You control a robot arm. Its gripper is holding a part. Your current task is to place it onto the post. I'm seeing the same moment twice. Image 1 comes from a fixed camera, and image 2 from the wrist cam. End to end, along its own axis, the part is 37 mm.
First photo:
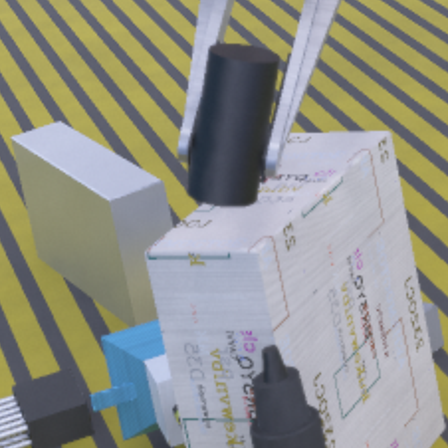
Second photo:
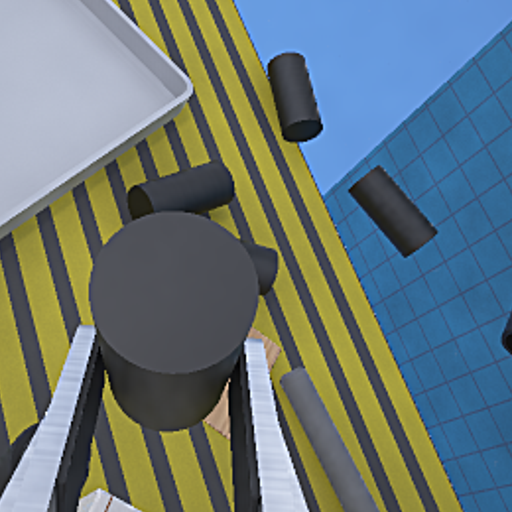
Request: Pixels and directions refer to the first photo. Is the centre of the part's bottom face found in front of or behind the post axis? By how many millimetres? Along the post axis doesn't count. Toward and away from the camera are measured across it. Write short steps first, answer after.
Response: The first photo: leading end at [221, 196], post at [269, 348]
The second photo: leading end at [167, 371], post at [72, 444]
Let g be the gap along the axis, d the offset away from the first photo's camera, and s the offset to the right in the first photo
s ≈ -4.2 mm
In the first photo it looks 39.2 mm out along the axis: 0.92 g + 0.4 d = 39.2
In the second photo it looks 1.0 mm across the axis (down is positive): 0.83 d - 0.56 s = 1.0
Solving: g = 43.3 mm, d = -1.6 mm
=> 1.6 mm in front
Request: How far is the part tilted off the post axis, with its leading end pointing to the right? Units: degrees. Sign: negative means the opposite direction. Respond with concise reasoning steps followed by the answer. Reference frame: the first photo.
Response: Leading end at [221, 196]
30 mm back along its center line: [240, 80]
If it were straight, that would be at [198, 83]
The difference has a component of 41.8 px to the right
At about 4.13 px/mm, that's 41.8 / 4.13 = 10.1 mm
Its back end leans asin(10.1 / 30) = 20° that way, so its leading end points to the left
=> -20
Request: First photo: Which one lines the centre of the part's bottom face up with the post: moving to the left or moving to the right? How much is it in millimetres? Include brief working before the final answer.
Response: Leading end at [221, 196], post at [269, 348]
Gap along the axis ≈ 43.6 mm
Pushed straight on, it lands at [254, 355]
Its miss has a component of 16.8 px to the left
Scale that way ≈ 4.01 px/mm
Offset = 16.8 / 4.01 = 4.2 mm
=> 4.2 mm right
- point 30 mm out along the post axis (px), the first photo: [247, 240]
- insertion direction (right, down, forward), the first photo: [0.15, 0.96, 0.22]
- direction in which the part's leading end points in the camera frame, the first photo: [-0.18, 0.98, 0.12]
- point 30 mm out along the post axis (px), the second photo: [116, 406]
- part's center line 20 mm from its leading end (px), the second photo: [170, 333]
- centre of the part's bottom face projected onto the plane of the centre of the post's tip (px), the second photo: [91, 433]
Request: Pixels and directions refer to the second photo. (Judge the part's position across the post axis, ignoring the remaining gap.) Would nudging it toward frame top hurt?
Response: Yes
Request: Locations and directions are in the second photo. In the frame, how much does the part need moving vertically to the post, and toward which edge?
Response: 2.3 mm, toward the bottom edge
